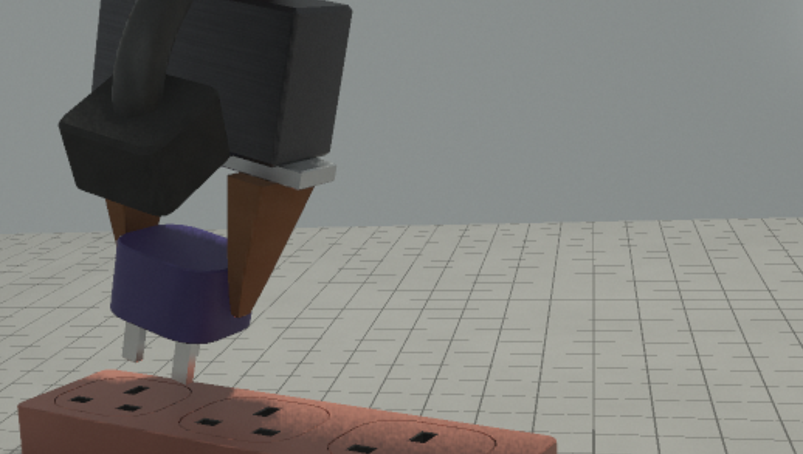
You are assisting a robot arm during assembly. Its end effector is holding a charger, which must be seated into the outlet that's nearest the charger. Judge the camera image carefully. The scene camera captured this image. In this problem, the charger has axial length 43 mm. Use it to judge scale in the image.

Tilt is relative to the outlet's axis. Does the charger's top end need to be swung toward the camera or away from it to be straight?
The top end needs to be swung away from the camera.
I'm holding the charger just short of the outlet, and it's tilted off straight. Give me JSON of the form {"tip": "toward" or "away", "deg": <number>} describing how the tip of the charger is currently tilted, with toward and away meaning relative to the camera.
{"tip": "away", "deg": 9}
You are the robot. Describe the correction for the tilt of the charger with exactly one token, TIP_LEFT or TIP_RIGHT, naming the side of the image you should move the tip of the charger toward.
TIP_RIGHT
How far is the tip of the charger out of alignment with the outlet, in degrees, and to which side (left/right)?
11 degrees, left
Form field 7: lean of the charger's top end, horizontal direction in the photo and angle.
Right, 11°
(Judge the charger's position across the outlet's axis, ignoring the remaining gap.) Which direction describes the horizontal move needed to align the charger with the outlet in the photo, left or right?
Left
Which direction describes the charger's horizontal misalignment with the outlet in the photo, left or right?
Right
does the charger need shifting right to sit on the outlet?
no
